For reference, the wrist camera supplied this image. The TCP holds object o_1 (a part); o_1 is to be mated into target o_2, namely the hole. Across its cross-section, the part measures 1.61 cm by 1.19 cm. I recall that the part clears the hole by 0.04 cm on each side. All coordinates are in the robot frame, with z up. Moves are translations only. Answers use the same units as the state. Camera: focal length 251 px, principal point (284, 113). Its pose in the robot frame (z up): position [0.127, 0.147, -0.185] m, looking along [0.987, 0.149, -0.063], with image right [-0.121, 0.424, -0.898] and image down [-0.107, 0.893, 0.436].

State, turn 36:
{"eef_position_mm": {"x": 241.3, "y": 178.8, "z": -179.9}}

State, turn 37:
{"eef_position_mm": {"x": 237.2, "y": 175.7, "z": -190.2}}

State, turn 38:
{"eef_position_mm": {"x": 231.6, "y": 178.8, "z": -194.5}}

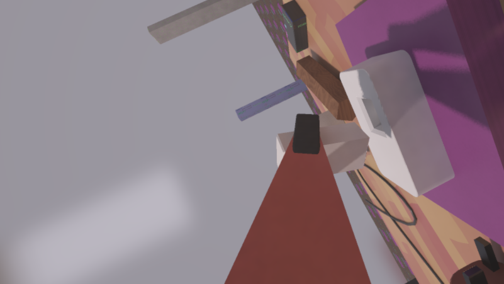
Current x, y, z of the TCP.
{"x": 231.6, "y": 178.8, "z": -194.5}
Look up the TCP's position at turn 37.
{"x": 237.2, "y": 175.7, "z": -190.2}
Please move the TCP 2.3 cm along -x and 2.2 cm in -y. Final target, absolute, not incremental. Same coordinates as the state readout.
{"x": 208.6, "y": 156.8, "z": -194.5}
